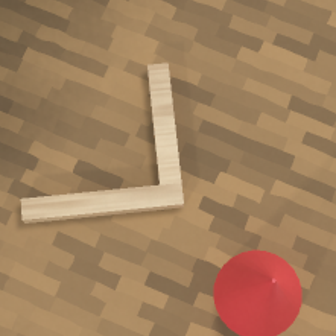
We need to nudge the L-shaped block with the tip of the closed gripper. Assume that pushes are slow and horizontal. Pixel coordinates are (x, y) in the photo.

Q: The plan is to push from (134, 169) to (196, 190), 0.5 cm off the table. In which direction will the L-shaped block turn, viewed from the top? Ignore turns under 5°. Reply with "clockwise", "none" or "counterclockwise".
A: none
